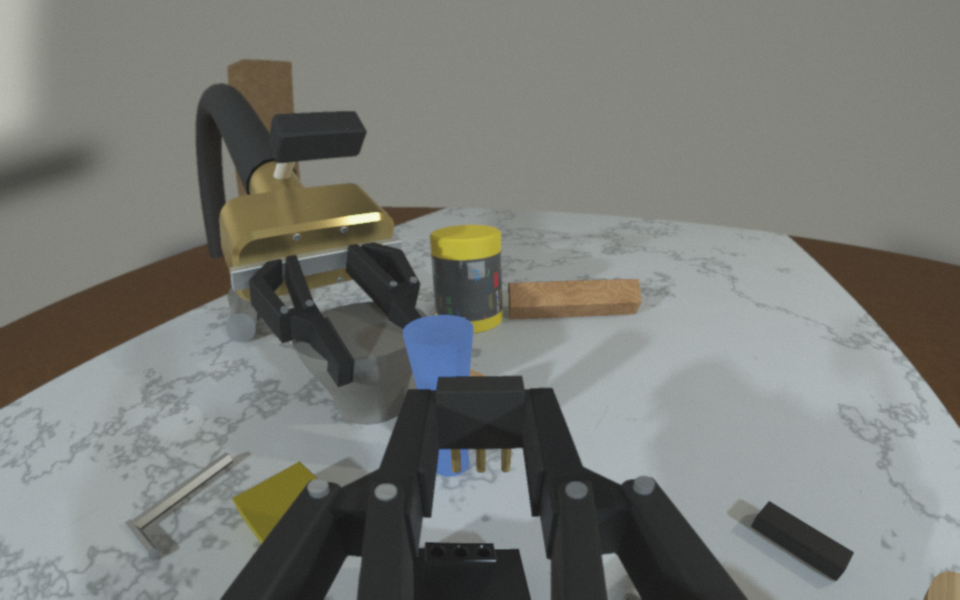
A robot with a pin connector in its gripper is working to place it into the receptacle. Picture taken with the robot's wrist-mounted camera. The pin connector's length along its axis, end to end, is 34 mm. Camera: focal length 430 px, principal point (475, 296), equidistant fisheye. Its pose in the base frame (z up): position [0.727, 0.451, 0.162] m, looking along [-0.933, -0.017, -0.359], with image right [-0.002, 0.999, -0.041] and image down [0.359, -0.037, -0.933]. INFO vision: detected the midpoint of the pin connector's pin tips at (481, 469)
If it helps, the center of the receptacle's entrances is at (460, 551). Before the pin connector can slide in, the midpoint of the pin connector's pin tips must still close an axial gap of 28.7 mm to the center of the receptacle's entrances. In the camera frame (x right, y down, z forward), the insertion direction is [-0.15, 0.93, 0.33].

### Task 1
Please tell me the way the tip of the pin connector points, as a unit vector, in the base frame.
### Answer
[0.02, -0.03, -1.00]
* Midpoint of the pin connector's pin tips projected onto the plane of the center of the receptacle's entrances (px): (468, 524)
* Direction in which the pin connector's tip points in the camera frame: [0.01, 0.94, 0.34]
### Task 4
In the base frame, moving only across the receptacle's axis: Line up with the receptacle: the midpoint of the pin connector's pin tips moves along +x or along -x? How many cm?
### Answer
1.31 cm +x
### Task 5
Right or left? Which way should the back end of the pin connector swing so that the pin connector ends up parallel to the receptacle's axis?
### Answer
Right
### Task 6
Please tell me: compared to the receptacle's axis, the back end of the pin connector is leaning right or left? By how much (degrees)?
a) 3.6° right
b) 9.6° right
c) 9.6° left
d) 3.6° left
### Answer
c
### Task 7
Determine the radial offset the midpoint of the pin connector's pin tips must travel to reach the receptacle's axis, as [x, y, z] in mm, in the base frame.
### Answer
[13.1, -2.3, 0.8]
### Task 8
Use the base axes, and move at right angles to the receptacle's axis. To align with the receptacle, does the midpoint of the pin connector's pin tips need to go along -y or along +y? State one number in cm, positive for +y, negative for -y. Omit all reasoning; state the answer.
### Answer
-0.23
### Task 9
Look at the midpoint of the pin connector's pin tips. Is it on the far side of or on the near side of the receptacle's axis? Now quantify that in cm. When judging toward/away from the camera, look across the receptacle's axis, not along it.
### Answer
1.33 cm to the far side
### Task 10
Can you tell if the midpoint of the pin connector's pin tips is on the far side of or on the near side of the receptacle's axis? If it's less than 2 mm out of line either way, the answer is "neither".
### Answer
Far side
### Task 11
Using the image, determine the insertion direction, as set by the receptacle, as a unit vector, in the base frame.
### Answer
[0.02, -0.19, -0.98]
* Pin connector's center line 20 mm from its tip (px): (480, 421)
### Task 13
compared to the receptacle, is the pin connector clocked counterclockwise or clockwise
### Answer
clockwise
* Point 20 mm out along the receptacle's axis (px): (469, 515)
